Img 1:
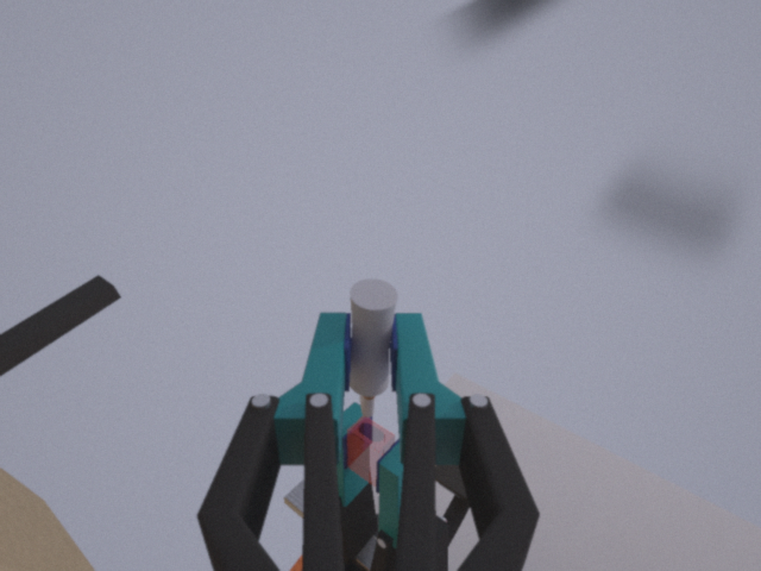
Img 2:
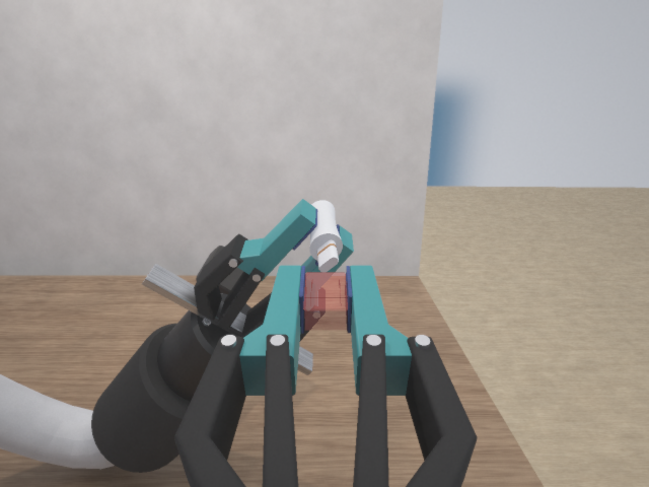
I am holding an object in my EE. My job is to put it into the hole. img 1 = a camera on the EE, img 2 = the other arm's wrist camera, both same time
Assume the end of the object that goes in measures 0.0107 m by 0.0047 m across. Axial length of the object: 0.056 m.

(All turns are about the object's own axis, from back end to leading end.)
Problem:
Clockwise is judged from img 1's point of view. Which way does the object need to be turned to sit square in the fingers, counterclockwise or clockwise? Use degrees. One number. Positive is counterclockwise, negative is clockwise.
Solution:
-10
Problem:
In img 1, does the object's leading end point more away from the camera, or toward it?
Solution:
Away
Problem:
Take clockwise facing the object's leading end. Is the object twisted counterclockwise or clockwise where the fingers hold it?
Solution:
Clockwise
